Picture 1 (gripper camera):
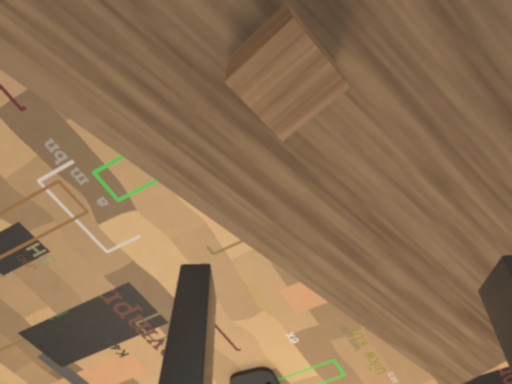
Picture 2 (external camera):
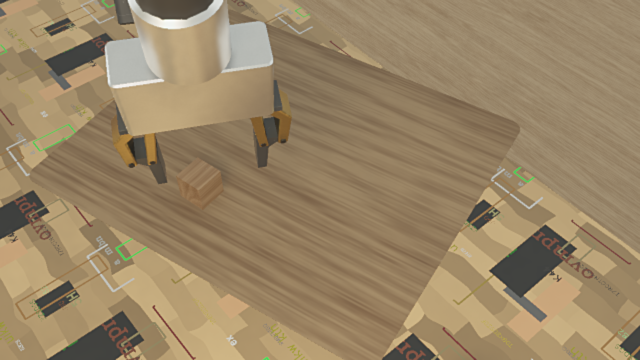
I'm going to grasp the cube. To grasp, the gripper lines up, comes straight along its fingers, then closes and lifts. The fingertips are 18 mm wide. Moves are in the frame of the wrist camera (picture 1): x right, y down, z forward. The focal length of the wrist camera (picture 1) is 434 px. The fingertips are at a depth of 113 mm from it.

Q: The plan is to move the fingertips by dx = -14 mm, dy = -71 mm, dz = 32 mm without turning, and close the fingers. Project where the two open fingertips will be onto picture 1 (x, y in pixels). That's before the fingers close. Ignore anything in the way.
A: [180, 52] and [394, 46]

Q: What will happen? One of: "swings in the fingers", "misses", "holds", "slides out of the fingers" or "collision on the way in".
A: holds

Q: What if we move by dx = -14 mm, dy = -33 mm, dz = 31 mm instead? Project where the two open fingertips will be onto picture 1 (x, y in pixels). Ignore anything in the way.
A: [180, 162] and [397, 156]
